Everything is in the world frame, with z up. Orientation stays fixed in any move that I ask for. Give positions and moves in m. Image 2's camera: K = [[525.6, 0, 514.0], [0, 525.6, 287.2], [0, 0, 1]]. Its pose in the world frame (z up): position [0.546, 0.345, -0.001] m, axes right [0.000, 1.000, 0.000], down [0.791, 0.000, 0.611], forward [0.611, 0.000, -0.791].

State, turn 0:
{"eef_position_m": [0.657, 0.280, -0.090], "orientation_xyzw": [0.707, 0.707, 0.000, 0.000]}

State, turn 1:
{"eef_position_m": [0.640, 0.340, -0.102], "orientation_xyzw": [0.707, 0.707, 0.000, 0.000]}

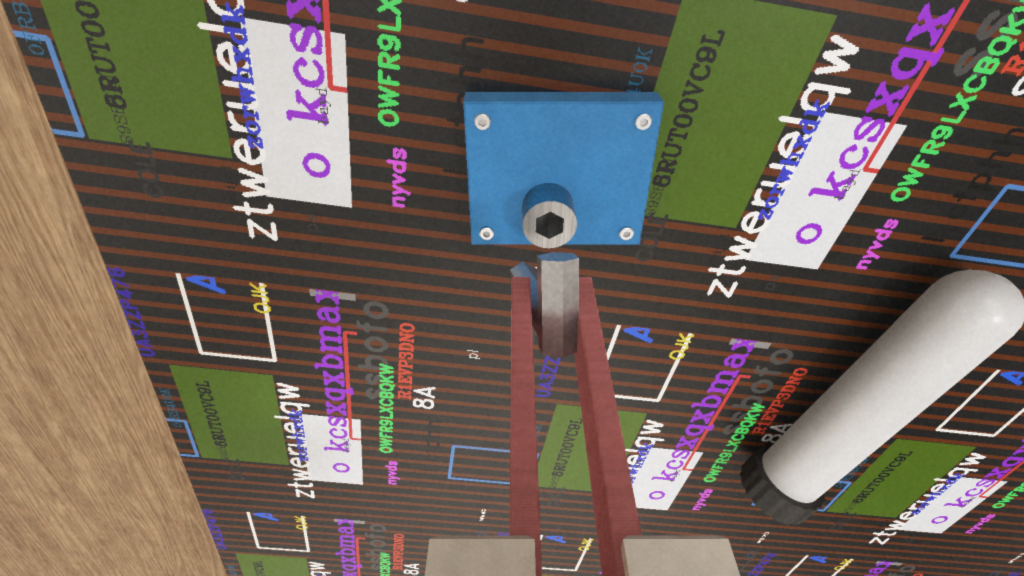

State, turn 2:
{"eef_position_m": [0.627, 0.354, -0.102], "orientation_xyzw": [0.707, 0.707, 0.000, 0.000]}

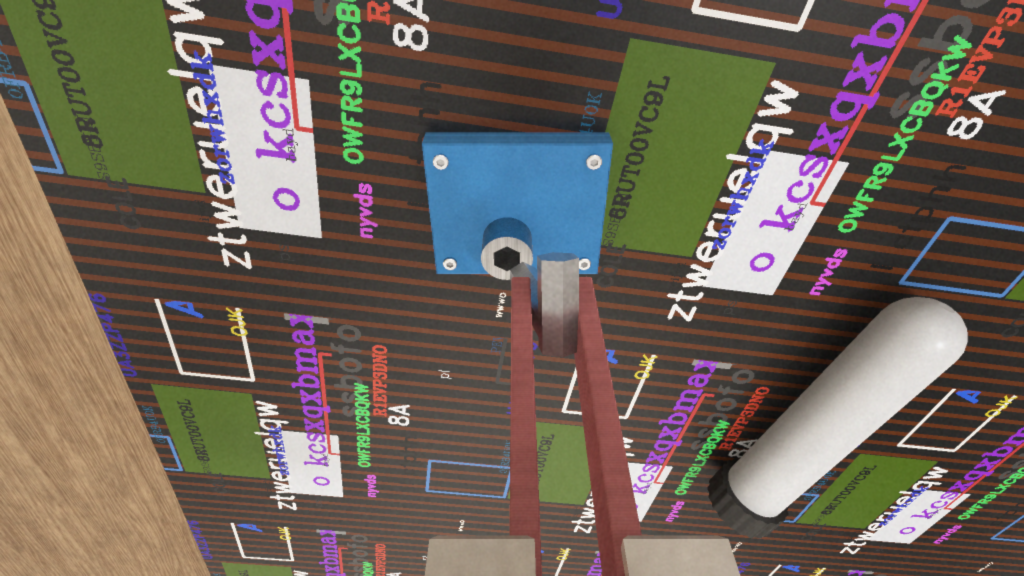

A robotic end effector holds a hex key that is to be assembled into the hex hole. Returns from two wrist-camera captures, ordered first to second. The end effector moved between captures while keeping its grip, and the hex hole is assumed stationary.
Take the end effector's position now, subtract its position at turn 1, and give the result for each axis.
[-0.013, 0.014, 0.000]
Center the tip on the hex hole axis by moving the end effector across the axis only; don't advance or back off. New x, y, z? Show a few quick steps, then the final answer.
Now at [0.627, 0.354, -0.102]
Move by [0.001, -0.005, 0.000]
x: 0.627 + 0.001 = 0.628
y: 0.354 - 0.005 = 0.349
z: -0.102 + 0.000 = -0.102
Final answer: [0.628, 0.349, -0.102]
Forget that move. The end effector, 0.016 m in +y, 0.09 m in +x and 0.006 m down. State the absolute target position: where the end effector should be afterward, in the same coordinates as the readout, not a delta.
[0.717, 0.370, -0.108]
